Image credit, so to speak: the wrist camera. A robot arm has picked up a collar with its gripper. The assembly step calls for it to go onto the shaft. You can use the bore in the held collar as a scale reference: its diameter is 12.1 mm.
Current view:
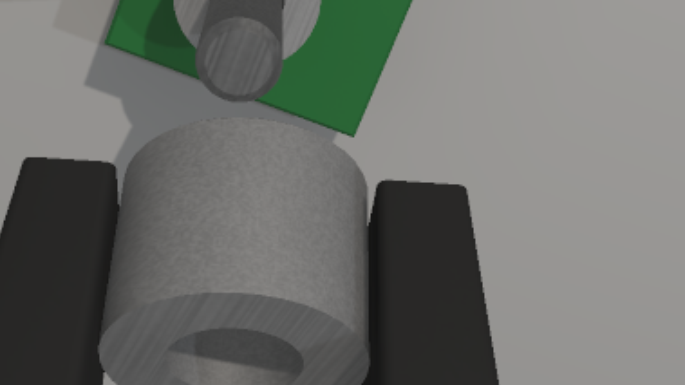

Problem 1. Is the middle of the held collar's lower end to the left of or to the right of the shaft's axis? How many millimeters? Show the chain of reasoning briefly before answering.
Leading end at (246, 191), shaft at (238, 62)
Gap along the axis ≈ 37.3 mm
Pushed straight on, it lands at (253, 89)
Its miss has a component of 14.5 px right
Scale that way ≈ 7.96 px/mm
Offset = 14.5 / 7.96 = 1.8 mm
Answer: right, 1.8 mm
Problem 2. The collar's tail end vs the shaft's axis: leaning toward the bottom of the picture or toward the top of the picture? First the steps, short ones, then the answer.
Leading end at (246, 191)
10 mm back along its center line: (240, 281)
If it were straight, that would be at (243, 231)
The difference has a component of 57.6 px toward the bottom of the picture
At about 10.29 px/mm, that's 57.6 / 10.29 = 5.6 mm
Its tail end leans asin(5.6 / 10) = 34° that way, so its leading end points toward the top of the picture
Answer: down
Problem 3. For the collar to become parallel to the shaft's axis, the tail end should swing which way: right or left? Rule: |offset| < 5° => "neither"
neither
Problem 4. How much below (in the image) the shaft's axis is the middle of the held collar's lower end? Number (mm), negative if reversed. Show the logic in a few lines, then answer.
Leading end at (246, 191), shaft at (238, 62)
Gap along the axis ≈ 37.3 mm
Pushed straight on, it lands at (253, 89)
Its miss has a component of 26.5 px toward the bottom of the picture
Scale that way ≈ 7.69 px/mm
Offset = 26.5 / 7.69 = 3.4 mm
Answer: 3.4
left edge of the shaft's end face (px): (205, 63)
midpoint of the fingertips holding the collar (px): (244, 219)
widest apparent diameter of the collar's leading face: 243 px
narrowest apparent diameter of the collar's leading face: 141 px
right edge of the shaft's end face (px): (272, 62)
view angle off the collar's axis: 55°
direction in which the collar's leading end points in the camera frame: [0.01, -0.77, 0.64]
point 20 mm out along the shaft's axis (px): (233, 107)
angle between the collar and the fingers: 0°
